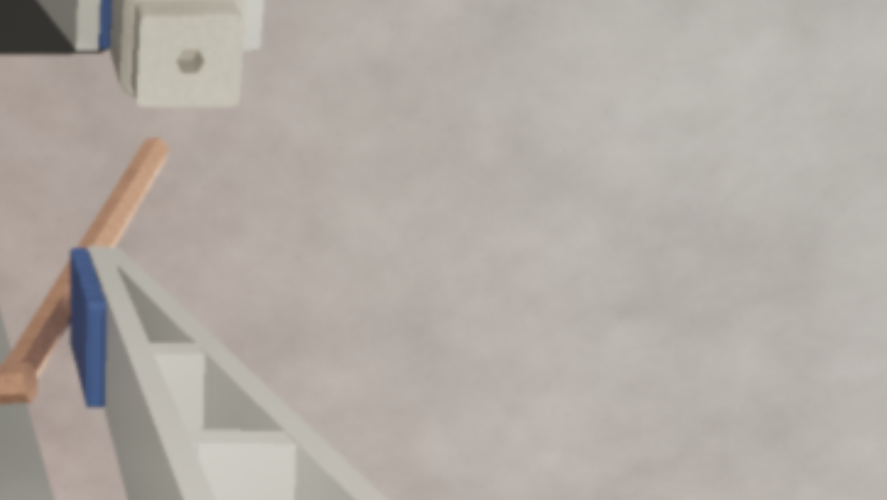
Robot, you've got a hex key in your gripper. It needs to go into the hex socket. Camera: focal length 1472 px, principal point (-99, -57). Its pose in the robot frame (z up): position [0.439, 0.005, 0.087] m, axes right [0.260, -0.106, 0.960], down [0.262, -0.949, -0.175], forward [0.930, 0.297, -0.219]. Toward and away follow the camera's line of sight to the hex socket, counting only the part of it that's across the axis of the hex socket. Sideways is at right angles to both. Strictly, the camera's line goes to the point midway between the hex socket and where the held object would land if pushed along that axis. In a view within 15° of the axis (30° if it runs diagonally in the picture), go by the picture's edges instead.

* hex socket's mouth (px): (190, 61)
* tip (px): (155, 148)
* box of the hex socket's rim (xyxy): [176, 49, 204, 73]
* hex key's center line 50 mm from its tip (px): (26, 362)
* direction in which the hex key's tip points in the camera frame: [0.40, -0.30, 0.87]

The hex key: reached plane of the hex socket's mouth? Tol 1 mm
no
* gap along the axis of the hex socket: 15.9 mm
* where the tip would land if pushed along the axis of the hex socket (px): (138, 95)
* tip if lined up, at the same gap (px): (212, 112)

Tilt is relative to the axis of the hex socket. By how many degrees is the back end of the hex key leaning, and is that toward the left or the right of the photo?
21°, toward the left.

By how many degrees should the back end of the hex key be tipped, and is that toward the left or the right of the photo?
21°, toward the right.

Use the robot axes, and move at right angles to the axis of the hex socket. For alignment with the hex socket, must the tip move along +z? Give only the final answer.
yes

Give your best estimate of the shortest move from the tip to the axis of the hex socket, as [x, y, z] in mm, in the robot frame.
[-1.1, 3.3, 7.7]

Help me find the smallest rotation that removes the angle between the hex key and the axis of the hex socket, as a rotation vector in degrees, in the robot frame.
[-13, 18, 6]

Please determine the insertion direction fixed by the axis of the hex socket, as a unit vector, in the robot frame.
[0.80, 0.59, -0.14]

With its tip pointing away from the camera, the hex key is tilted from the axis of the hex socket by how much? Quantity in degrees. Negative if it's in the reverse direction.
9

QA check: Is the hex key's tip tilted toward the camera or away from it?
The tip is tilted 9° away from the camera.

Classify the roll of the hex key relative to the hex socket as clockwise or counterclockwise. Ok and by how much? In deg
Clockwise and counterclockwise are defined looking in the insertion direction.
counterclockwise, 18°

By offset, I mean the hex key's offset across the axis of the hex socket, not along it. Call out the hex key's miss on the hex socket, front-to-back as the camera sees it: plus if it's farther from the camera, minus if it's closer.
+2.2 mm

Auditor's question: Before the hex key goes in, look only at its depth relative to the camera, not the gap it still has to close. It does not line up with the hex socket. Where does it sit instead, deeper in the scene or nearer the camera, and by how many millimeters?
Deeper in the scene, 2.2 mm
